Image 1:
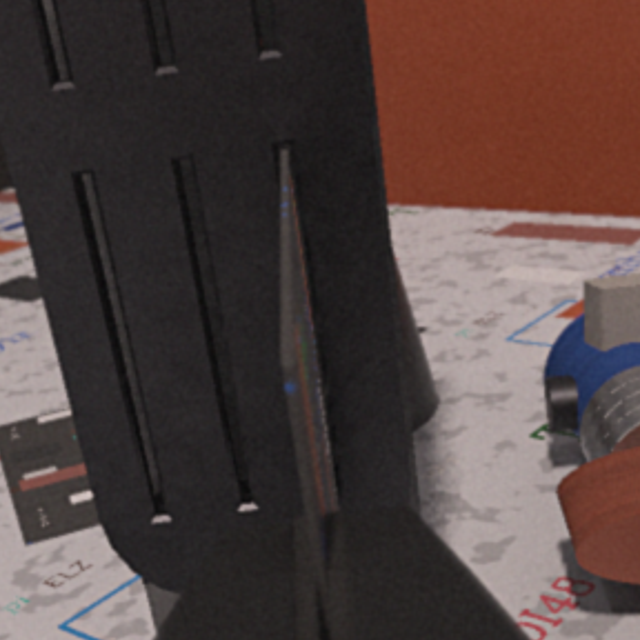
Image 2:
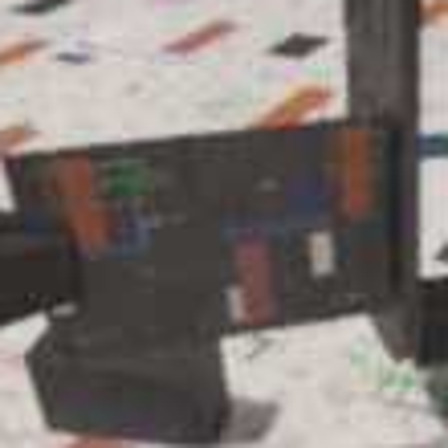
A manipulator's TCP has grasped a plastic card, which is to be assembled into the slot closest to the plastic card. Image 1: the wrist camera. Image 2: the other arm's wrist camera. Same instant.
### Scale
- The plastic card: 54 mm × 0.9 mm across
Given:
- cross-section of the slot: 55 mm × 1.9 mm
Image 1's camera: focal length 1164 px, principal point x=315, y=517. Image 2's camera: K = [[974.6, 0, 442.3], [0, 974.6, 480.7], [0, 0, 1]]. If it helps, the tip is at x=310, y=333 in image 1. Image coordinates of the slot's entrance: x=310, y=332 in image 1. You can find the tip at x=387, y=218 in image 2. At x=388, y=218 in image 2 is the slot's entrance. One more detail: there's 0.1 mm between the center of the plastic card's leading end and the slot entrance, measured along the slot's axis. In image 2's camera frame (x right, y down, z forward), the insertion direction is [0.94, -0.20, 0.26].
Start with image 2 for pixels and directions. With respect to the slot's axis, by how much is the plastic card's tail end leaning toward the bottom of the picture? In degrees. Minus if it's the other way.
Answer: 0
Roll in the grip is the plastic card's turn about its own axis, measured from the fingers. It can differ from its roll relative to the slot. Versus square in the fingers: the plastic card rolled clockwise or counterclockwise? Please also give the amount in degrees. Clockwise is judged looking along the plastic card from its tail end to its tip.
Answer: 0°
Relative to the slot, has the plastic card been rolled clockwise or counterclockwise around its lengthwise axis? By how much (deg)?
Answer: 0°
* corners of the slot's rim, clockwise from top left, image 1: x=277, y=150, x=290, y=148, x=339, y=491, x=328, y=492
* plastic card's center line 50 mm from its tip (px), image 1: x=321, y=477
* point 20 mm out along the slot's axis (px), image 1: x=314, y=380
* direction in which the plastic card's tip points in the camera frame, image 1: [-0.03, -0.46, 0.89]
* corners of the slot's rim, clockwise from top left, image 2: x=385, y=110, x=387, y=113, x=391, y=312, x=389, y=309
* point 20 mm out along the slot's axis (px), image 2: x=311, y=229
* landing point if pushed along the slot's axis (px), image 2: x=388, y=218
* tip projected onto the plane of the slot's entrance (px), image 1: x=310, y=332
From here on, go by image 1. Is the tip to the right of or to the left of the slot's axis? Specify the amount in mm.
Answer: 0.0 mm
